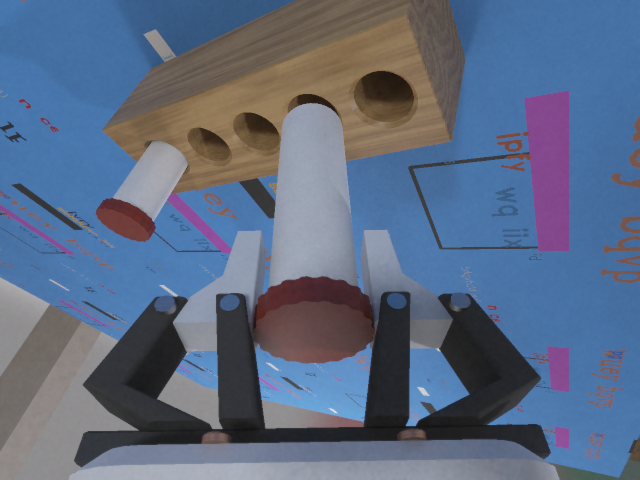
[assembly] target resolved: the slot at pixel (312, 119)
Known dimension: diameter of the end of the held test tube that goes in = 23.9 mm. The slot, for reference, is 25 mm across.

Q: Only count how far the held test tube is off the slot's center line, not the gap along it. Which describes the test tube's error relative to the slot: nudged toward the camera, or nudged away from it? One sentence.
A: It's nudged toward the camera.
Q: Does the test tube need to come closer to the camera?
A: No.
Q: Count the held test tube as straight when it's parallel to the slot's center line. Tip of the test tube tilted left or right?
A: Left
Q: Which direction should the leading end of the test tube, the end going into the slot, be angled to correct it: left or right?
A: right
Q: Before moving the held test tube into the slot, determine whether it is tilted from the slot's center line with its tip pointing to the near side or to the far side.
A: Far side
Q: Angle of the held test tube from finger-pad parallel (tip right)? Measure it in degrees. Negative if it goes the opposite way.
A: 0
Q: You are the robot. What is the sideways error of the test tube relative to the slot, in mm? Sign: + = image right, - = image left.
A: +1.7 mm
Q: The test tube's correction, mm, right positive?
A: -1.7 mm
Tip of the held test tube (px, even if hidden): [312, 129]
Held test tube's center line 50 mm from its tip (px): [312, 218]
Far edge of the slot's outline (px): [304, 137]
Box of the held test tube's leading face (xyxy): [285, 104, 339, 152]
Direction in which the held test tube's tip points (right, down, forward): [-0.02, -0.73, 0.68]
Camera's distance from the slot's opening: 19.6 cm
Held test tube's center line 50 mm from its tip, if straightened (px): [269, 231]
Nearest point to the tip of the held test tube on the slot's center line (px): [297, 154]
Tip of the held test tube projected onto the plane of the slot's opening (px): [327, 93]
